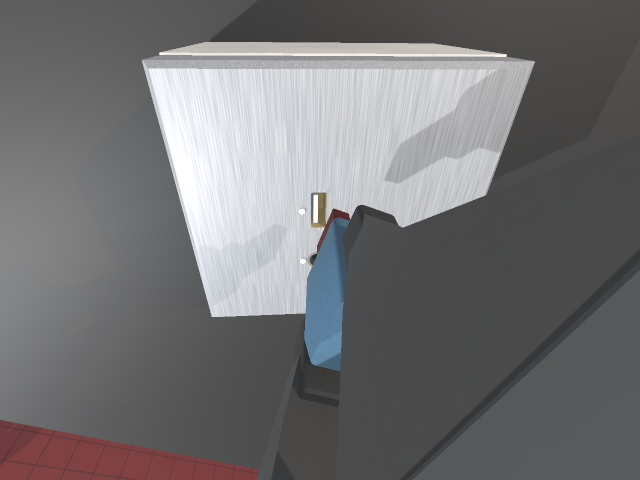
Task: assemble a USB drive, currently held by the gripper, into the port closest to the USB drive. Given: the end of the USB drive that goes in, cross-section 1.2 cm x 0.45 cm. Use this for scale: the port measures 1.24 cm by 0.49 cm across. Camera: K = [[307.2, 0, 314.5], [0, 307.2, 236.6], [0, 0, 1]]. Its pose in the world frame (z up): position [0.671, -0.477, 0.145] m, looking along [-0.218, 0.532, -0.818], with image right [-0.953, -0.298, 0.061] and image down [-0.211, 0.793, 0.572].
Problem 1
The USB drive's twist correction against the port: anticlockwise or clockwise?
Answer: The twist correction is anticlockwise.
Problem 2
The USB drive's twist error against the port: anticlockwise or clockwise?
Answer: The twist error is clockwise.
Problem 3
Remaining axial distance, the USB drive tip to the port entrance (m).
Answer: 0.0154 m
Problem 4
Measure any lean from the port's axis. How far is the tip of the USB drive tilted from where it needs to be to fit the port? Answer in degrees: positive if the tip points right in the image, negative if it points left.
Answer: +3°
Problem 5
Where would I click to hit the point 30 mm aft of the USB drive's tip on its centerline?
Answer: (340,309)
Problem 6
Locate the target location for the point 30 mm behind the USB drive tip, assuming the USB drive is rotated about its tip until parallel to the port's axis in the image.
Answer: (350,320)
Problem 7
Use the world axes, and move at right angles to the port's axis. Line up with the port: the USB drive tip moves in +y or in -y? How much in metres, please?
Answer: +y, 0.0035 m
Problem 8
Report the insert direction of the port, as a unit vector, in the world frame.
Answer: [0.00, 0.00, -1.00]
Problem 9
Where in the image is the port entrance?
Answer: (318,210)
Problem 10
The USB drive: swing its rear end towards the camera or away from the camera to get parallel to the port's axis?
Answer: Away
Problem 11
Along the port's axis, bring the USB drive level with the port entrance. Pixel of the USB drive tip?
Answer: (327,202)
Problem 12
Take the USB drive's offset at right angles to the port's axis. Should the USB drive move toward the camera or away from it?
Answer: away
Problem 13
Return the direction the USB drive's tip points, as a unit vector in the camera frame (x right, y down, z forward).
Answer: [0.00, -0.49, 0.87]
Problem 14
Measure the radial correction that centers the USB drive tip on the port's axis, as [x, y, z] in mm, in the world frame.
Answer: [1.5, 3.5, 0.0]
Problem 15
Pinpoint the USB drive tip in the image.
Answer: (332,230)
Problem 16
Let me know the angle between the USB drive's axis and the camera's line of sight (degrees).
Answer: 28°
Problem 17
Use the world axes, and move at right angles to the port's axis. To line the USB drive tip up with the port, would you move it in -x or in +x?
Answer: +x
